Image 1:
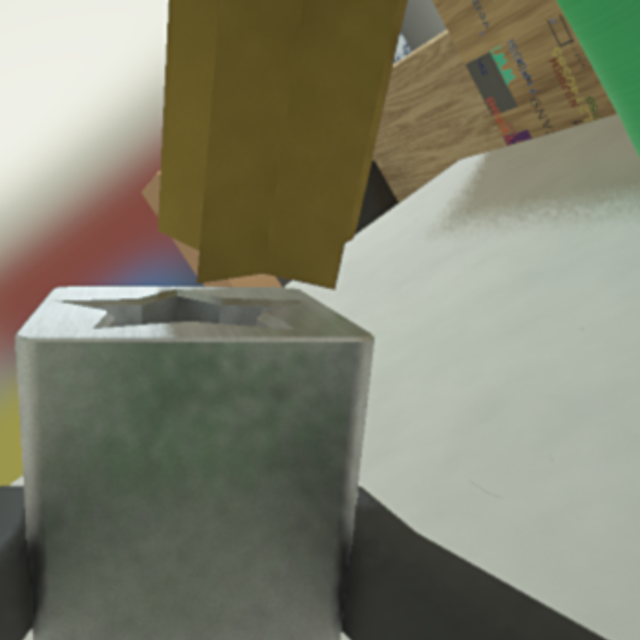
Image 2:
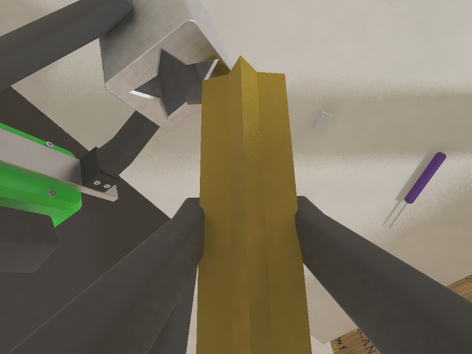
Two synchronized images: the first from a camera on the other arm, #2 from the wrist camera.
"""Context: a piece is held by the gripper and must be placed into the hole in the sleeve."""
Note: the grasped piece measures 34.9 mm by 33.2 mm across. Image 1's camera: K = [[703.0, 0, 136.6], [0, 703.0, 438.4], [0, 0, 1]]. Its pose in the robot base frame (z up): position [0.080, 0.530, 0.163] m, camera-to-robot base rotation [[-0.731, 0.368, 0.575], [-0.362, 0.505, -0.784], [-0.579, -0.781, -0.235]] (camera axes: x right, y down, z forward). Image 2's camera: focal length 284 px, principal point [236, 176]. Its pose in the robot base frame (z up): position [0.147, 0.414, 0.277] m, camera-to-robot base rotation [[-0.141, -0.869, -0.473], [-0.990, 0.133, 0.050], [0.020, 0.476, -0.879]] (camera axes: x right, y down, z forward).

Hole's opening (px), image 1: [184, 307]
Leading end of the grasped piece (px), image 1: [258, 248]
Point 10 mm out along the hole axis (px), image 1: [186, 235]
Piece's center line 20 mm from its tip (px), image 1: [275, 125]
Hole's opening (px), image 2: [179, 86]
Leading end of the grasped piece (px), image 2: [243, 85]
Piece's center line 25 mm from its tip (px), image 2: [245, 136]
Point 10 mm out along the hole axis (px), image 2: [184, 103]
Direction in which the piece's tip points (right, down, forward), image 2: [-0.02, -0.94, 0.33]
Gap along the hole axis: 6.5 mm
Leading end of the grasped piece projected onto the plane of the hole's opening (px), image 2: [239, 76]
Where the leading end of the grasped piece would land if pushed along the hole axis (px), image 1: [255, 286]

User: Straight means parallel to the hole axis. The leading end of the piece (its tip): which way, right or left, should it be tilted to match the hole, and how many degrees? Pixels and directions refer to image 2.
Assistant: Left, 18°

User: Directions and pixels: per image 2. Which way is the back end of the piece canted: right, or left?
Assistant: It's canted left.

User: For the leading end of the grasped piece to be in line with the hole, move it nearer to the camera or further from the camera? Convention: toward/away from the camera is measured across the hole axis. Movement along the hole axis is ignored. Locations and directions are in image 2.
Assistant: Nearer

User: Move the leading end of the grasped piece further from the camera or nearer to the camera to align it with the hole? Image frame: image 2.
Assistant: Nearer

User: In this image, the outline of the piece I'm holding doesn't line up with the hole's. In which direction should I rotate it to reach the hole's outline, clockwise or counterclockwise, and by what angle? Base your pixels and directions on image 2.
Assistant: Counterclockwise, 3°.

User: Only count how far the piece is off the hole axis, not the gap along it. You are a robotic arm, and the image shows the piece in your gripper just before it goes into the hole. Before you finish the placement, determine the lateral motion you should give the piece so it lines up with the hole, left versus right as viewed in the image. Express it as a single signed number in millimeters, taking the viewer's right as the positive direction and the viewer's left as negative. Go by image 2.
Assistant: -26.5 mm

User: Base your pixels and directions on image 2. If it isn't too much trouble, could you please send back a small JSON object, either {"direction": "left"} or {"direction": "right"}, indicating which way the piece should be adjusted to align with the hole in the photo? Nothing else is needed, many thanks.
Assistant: {"direction": "left"}

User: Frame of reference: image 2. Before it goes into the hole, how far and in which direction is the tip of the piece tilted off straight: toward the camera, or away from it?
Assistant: 7° toward the camera

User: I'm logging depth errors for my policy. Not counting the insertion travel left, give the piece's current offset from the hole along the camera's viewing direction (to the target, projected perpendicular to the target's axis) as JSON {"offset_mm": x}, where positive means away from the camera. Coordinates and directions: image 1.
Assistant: {"offset_mm": 25.0}

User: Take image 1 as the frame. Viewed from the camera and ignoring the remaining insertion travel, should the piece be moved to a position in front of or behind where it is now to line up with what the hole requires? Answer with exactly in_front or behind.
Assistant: in_front
